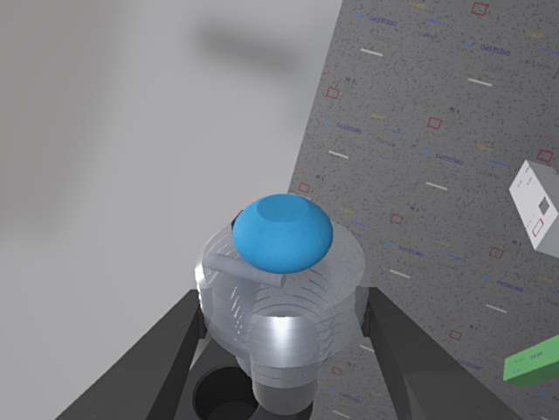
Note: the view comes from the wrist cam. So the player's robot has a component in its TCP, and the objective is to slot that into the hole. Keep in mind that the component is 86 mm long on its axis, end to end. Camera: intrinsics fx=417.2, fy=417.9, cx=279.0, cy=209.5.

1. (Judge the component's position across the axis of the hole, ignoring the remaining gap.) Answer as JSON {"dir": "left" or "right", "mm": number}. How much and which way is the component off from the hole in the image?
{"dir": "right", "mm": 22.7}
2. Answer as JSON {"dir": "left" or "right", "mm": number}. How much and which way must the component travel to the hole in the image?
{"dir": "left", "mm": 22.7}
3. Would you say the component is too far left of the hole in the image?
No
